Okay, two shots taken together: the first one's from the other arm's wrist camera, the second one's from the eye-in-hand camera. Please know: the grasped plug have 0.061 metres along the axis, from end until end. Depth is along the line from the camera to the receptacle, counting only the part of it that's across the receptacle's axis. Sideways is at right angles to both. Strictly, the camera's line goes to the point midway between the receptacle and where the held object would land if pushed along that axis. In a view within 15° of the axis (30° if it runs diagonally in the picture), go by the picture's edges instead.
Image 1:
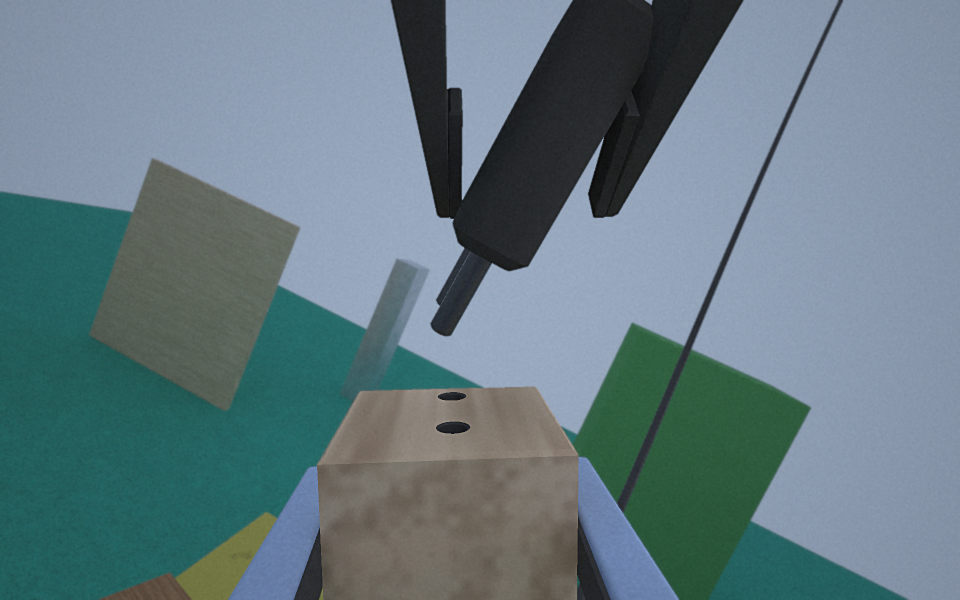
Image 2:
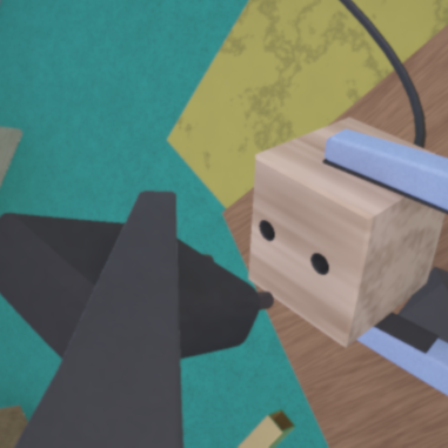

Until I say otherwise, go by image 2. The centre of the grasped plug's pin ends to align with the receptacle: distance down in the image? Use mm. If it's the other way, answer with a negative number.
-0.8
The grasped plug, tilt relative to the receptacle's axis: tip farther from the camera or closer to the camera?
Farther
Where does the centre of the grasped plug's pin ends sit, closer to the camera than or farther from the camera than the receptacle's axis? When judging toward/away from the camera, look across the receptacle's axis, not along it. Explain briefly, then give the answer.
Image 2: tip at [236, 280], receptacle at [292, 246]
Image 1: tip at [441, 317], receptacle at [452, 410]
Let g be the gap along the axis, d the offset away from image 2's camera, and s the offset downward in image 2
s ≈ 0.8 mm
In image 2 it looks 15.8 mm out along the axis: 0.79 g + 0.62 d = 15.8
In image 1 it looks -1.8 mm across the axis (right is positive): -0.76 d - 0.65 s = -1.8
Solving: g = 18.7 mm, d = 1.7 mm
So: Farther
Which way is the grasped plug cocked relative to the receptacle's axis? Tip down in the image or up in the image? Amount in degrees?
Down, 14 deg
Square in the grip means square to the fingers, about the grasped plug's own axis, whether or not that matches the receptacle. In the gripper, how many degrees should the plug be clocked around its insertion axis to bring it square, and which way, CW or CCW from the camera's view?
2° CCW
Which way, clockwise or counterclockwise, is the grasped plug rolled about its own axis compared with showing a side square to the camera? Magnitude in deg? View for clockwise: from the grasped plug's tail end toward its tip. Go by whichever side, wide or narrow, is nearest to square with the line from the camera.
Clockwise, 32 deg
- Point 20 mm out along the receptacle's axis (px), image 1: [450, 311]
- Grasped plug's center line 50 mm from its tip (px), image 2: [79, 288]
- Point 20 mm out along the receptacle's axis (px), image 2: [234, 278]
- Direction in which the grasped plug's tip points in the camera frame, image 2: [0.58, 0.15, 0.80]
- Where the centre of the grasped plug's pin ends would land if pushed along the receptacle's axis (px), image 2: [290, 251]
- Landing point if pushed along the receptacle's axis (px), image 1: [443, 409]
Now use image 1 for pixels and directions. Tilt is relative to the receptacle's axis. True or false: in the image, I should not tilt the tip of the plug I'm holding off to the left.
True
